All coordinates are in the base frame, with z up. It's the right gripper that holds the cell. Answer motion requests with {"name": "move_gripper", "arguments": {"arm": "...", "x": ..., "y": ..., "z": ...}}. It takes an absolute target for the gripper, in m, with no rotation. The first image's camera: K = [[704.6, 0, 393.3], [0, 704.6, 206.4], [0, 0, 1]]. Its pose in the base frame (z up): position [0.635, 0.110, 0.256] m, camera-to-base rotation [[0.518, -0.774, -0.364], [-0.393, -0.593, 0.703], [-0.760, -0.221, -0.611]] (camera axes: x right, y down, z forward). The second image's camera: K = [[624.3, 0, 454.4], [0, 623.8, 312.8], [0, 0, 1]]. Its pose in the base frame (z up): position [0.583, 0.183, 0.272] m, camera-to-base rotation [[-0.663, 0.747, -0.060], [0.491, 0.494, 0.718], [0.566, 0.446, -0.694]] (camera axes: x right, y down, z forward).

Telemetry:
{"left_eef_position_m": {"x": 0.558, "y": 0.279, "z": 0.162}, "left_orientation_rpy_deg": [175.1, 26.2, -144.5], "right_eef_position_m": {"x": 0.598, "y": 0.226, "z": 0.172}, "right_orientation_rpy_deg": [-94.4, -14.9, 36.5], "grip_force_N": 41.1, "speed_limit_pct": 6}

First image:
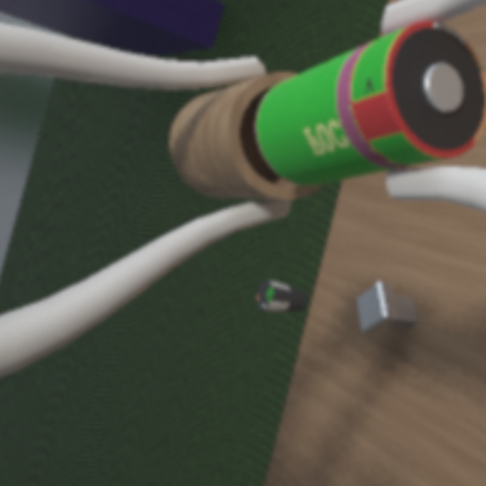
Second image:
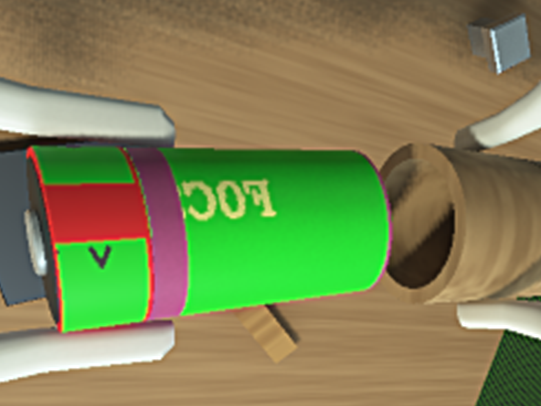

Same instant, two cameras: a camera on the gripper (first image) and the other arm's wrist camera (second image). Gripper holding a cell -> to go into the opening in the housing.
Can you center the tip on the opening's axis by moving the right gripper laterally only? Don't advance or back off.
{"name": "move_gripper", "arguments": {"arm": "right", "x": 0.599, "y": 0.227, "z": 0.169}}

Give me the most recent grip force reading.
41.1 N
